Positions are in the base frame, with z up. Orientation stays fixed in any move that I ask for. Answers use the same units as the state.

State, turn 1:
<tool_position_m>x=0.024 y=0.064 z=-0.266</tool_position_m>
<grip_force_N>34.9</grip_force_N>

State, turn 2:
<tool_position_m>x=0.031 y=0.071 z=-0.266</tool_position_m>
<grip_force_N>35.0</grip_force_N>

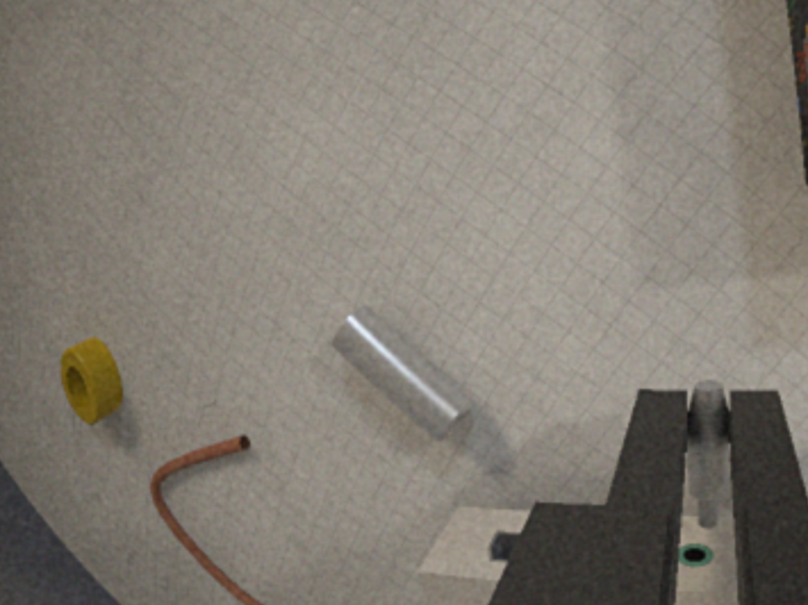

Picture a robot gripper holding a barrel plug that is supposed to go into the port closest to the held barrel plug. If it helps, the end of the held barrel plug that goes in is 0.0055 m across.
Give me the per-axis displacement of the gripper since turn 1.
x=0.007 y=0.007 z=0.000

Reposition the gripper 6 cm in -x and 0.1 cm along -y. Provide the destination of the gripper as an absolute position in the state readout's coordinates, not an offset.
x=-0.029 y=0.070 z=-0.266
